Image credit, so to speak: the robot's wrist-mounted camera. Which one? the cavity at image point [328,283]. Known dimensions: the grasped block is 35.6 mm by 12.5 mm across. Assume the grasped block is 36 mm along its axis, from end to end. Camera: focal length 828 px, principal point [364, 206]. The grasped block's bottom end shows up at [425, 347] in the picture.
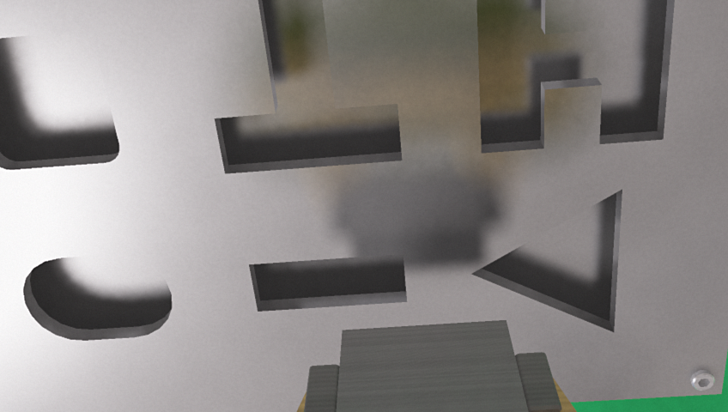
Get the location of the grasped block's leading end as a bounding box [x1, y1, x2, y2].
[344, 320, 504, 373]
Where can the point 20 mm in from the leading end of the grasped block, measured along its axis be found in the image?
[430, 406]
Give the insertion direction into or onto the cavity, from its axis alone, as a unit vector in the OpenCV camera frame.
[0.02, -0.47, 0.88]
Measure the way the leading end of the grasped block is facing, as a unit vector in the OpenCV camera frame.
[0.02, -0.44, 0.90]
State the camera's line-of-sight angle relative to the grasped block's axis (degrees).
36°
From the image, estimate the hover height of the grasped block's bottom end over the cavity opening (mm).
20.2 mm
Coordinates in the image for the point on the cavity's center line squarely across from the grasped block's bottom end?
[323, 334]
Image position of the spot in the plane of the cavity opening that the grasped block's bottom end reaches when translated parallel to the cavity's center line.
[421, 295]
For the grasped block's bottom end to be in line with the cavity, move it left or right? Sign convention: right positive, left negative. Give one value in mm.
-22.5
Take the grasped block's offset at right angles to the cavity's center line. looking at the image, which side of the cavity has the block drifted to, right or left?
right
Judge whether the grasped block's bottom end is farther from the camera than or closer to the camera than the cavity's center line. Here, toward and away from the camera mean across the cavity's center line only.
farther
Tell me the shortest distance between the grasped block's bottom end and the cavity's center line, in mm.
22.7 mm
